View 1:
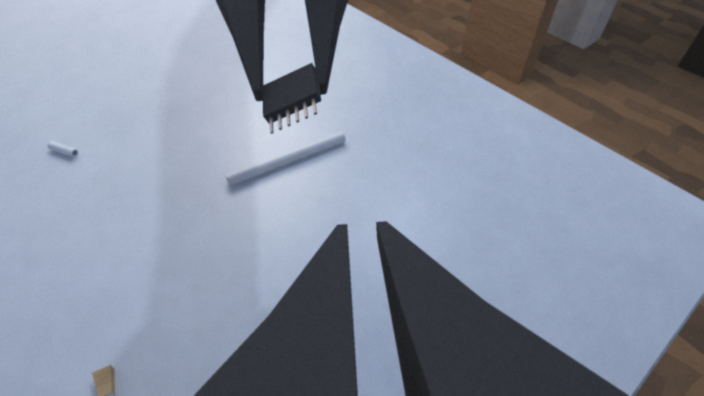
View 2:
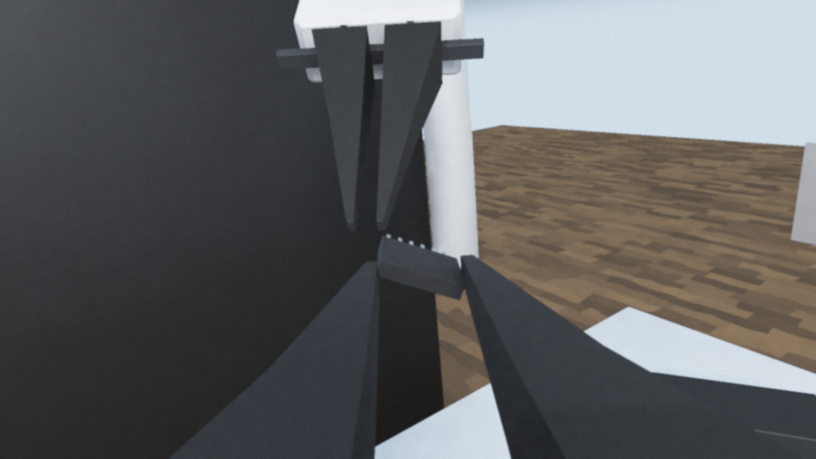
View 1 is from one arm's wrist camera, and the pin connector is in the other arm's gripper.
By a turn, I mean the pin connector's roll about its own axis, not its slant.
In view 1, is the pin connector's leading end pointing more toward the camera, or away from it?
toward

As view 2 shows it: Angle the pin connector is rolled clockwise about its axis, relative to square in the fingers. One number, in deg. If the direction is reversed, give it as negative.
22

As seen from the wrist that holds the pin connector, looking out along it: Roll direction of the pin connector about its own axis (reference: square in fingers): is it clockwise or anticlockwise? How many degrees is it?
clockwise, 22 deg

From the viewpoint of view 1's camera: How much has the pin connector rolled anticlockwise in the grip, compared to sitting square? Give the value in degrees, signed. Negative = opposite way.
22
